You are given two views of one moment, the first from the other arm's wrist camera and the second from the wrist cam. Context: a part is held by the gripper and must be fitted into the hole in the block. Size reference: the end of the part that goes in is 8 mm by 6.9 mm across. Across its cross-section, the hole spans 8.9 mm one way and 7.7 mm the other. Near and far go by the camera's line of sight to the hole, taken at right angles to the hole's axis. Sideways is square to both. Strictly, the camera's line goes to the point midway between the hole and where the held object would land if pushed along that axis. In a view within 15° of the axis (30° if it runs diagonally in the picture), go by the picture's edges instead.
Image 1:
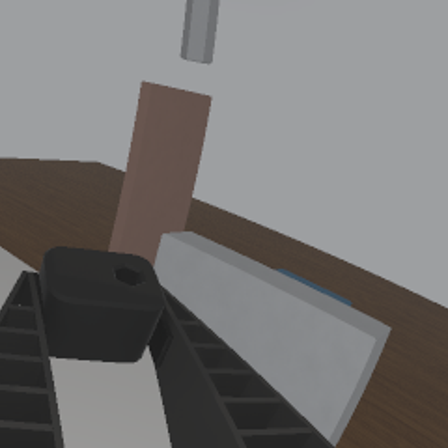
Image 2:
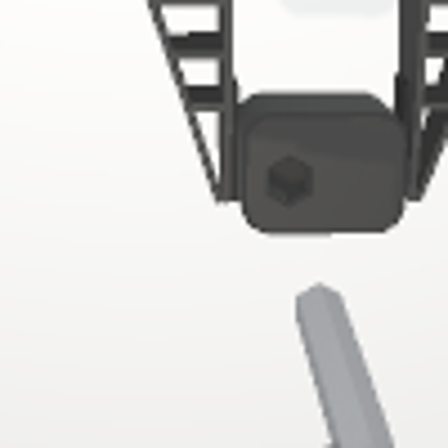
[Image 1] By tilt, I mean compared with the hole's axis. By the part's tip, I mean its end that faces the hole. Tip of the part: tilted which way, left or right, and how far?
5° to the right

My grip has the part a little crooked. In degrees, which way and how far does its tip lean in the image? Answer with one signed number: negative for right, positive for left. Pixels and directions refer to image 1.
-5°

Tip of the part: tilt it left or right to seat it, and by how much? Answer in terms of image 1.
Left by 5°

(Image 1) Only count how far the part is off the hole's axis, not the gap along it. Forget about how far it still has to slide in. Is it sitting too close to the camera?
No

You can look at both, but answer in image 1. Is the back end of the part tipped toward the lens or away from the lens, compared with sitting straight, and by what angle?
Away from the lens, 7°

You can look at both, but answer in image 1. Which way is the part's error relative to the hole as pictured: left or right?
Right

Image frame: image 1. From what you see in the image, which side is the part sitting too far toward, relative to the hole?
The right

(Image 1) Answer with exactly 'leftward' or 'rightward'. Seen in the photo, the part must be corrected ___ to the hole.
leftward
